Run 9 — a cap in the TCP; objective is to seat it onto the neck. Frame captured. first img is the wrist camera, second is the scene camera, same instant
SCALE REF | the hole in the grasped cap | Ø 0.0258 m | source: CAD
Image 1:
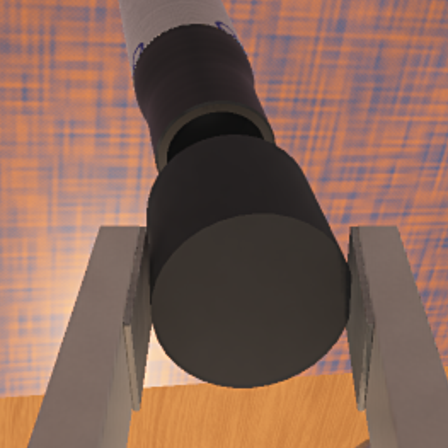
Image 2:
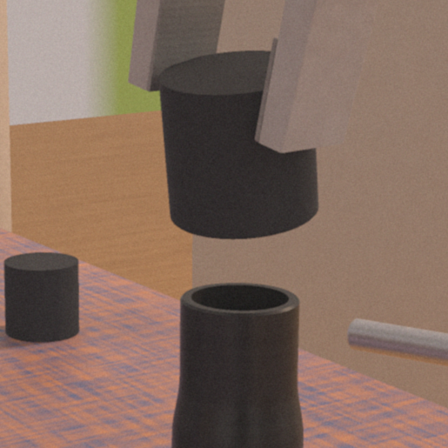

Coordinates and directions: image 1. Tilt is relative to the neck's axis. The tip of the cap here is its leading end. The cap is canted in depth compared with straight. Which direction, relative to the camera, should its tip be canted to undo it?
Toward the camera
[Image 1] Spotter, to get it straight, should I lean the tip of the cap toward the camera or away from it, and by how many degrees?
Toward the camera, 10°
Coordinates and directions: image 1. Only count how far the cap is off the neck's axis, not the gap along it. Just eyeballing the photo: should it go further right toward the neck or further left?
It should go further right.
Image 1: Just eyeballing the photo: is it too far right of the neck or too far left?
It's too far left.
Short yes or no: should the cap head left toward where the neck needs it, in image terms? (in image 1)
No
